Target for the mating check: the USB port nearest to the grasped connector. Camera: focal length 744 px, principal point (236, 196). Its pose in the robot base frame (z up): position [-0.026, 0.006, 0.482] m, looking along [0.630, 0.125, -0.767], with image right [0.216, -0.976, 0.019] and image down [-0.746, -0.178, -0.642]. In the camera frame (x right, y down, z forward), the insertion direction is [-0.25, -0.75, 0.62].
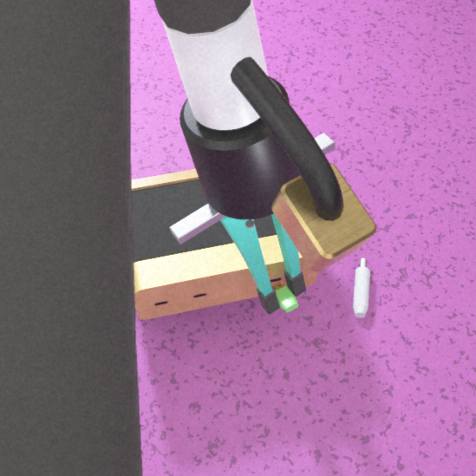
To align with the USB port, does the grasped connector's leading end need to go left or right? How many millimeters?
Right, 1 mm
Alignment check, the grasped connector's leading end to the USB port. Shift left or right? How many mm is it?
Right, 1 mm
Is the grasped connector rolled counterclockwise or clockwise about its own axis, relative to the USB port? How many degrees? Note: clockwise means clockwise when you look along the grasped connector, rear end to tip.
Can't tell exactly from this view: probably between 19.0° clockwise and 19.0° counterclockwise. A closer look or another angle would help.
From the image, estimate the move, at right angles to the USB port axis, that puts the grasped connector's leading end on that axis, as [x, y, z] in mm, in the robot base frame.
[0.0, -0.1, 2.3]
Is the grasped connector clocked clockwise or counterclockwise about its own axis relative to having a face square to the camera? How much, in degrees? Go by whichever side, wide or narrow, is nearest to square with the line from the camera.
Unclear from this view: somewhere between 18.0° clockwise and 20.0° counterclockwise. A closer look or another angle would help.
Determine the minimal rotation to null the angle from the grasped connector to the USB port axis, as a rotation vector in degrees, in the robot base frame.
[7, -14, -9]
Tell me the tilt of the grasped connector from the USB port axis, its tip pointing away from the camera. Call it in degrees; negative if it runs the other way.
13.4
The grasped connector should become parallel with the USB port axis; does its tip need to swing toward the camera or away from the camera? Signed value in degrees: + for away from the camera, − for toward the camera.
-13.4
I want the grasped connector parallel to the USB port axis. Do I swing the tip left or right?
Right
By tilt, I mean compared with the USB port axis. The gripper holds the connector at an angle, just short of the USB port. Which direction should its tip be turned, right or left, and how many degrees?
Right, 12.3 degrees
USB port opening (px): (275, 280)
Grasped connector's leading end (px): (275, 285)
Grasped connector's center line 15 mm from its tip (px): (285, 298)
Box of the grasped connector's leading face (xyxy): [270, 281, 281, 288]
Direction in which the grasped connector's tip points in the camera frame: [-0.39, -0.51, 0.77]
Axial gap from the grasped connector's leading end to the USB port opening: 3 mm
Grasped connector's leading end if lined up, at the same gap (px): (276, 283)
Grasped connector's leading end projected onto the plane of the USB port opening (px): (274, 282)
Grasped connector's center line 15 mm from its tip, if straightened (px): (282, 303)
